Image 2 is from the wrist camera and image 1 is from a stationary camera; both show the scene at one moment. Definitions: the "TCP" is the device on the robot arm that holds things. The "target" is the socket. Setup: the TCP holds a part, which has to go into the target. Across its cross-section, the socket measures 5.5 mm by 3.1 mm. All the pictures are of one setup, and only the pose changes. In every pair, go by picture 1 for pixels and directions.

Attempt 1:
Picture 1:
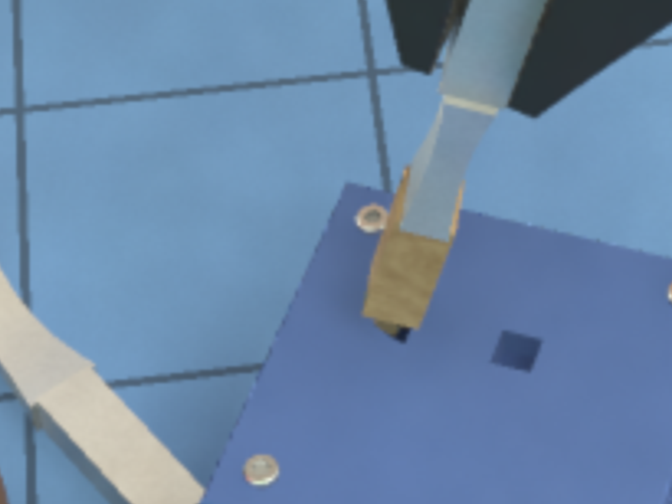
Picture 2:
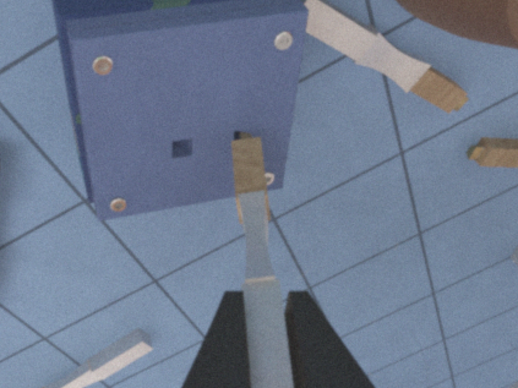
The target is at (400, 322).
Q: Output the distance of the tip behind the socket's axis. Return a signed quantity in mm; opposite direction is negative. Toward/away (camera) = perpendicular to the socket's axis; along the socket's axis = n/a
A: 0.7

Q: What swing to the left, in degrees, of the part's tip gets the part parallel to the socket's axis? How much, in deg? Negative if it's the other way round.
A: -14

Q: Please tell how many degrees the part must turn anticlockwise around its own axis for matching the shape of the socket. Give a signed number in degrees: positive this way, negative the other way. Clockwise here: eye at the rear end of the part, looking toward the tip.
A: -10
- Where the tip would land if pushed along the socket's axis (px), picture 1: (387, 319)
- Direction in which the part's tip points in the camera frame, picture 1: [-0.27, 0.55, 0.79]
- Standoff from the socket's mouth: 0.6 mm

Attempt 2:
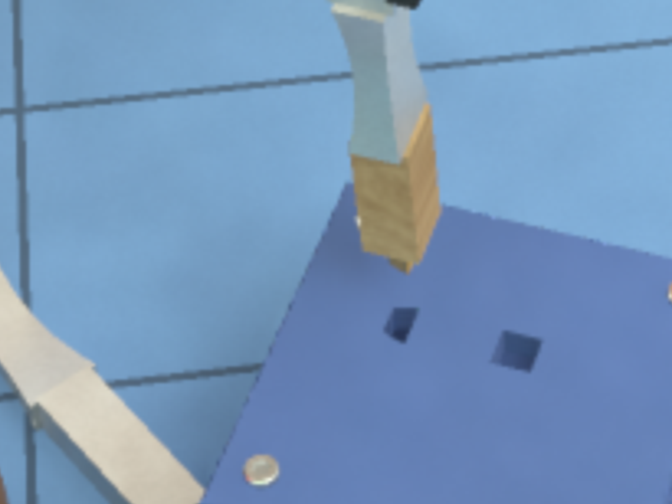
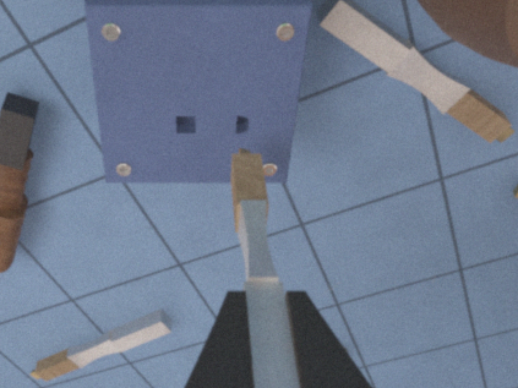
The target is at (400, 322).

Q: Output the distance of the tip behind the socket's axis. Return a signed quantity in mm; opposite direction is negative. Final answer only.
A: 2.9

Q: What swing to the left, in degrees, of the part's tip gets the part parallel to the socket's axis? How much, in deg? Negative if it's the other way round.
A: 1

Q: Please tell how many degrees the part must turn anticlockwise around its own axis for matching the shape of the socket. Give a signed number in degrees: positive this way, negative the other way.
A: 0
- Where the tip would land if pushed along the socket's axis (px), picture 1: (408, 302)
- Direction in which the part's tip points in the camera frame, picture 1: [-0.01, 0.58, 0.81]
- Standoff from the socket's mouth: 9.2 mm

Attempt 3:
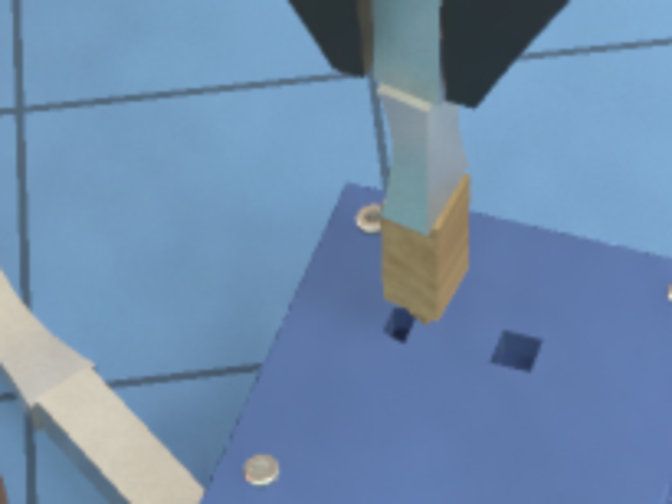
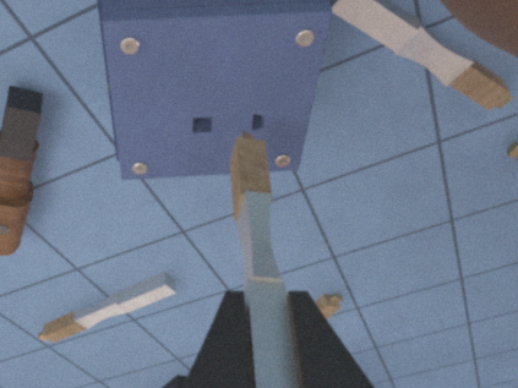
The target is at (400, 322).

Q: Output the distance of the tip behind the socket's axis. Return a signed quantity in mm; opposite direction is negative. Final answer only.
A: -5.0

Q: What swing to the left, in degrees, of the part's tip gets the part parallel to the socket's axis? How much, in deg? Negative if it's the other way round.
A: -2

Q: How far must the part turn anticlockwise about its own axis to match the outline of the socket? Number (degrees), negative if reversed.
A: 8
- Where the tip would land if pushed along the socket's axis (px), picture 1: (429, 354)
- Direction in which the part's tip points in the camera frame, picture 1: [-0.07, 0.51, 0.86]
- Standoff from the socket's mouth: 9.9 mm

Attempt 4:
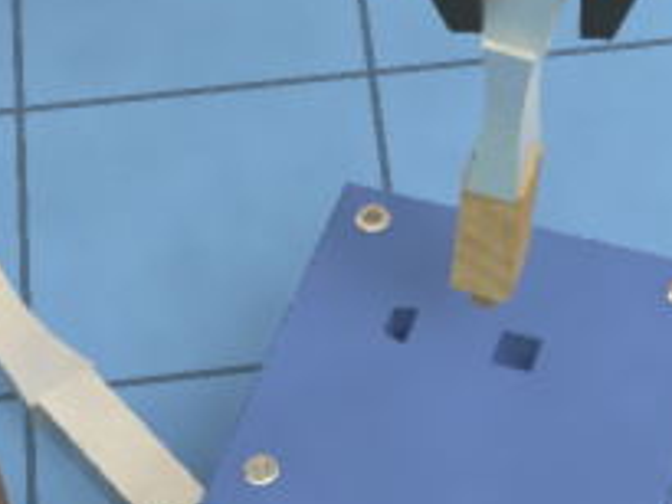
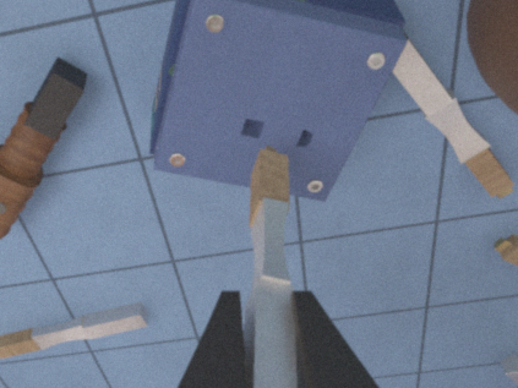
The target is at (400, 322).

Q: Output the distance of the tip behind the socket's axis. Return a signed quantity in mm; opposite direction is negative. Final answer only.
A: -4.0

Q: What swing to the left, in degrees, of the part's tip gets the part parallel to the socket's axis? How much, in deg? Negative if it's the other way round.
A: -6

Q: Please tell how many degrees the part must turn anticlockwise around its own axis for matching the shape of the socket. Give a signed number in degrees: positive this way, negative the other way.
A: -1
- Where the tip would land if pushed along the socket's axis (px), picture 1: (488, 344)
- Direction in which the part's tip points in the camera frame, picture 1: [-0.12, 0.59, 0.80]
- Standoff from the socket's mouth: 10.1 mm
